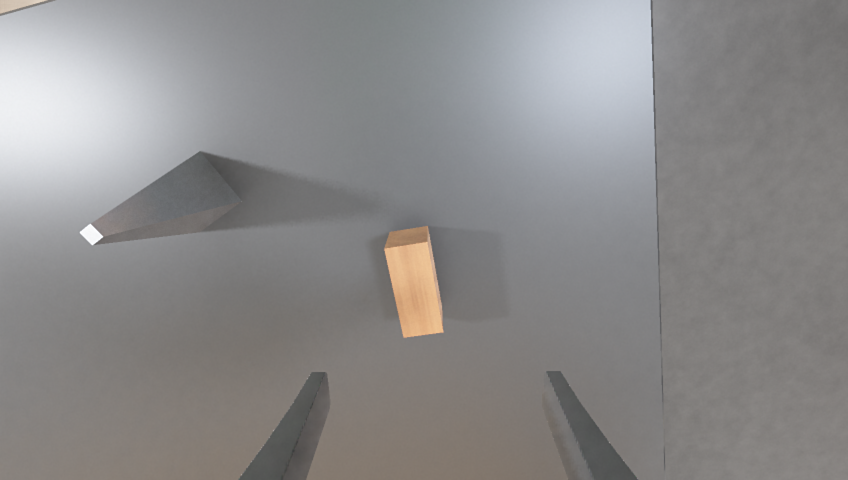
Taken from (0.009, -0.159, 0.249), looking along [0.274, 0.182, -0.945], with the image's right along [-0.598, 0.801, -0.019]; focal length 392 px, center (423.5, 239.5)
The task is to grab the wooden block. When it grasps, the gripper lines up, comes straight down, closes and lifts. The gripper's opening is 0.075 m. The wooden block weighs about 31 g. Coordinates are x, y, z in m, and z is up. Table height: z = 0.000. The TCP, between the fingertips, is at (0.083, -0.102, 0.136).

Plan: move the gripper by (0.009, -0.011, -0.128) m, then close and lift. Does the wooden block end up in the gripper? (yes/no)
yes

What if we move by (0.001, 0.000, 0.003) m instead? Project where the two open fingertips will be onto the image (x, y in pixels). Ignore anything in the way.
(324, 396) and (543, 395)

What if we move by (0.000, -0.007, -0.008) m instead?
(319, 363) and (522, 362)

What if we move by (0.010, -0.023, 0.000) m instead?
(257, 373) and (473, 372)

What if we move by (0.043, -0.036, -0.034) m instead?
(228, 359) and (395, 358)

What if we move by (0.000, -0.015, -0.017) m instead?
(307, 338) and (502, 337)

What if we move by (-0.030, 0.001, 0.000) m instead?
(380, 330) and (608, 329)

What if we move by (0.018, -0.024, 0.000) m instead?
(245, 386) and (457, 386)

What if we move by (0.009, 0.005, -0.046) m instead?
(351, 339) and (510, 338)
